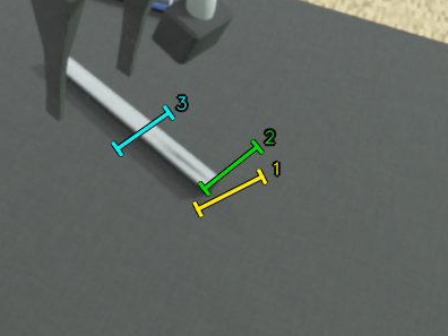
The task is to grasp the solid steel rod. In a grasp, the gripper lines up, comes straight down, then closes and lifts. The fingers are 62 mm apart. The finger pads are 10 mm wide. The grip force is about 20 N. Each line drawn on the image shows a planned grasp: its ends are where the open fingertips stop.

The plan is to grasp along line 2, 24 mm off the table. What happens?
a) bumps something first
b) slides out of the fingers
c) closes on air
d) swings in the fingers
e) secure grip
c
